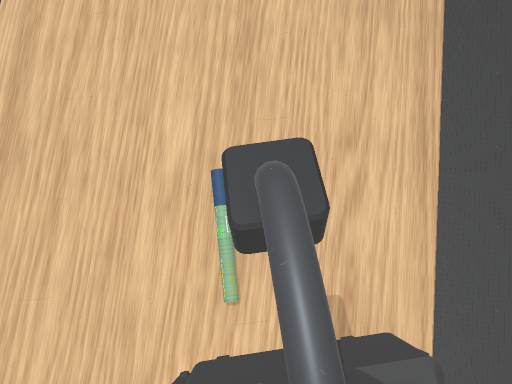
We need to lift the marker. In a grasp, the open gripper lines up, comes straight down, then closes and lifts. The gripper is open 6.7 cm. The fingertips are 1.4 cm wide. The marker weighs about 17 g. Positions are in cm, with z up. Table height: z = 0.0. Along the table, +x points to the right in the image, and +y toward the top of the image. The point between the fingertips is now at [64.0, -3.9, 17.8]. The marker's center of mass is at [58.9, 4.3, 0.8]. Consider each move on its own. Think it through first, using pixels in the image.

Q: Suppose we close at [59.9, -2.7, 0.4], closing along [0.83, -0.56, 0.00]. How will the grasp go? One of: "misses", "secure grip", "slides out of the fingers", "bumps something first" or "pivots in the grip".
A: Open fingertips: [206, 283] and [259, 319]
Their height above the table: 0.4 cm
Way in: clear.
The fingers overlap it by 1.2 cm from their tips.
They meet a corner or a slope.
That's too steep for friction to hold.
Answer: slides out of the fingers

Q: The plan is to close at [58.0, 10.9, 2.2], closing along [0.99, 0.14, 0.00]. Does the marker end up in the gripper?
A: Open fingertips: [183, 175] and [246, 166]
Their height above the table: 2.2 cm
Way in: clear.
Between the pads: nothing. They close 0.5 cm short of it.
Answer: No
